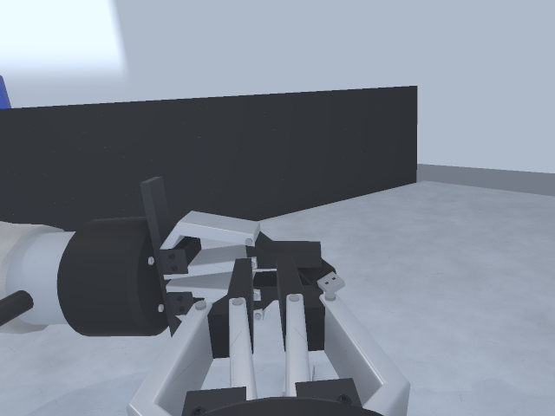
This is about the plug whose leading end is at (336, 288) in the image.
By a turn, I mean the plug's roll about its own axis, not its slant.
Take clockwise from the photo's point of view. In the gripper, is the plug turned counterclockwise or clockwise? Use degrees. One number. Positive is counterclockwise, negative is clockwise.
17
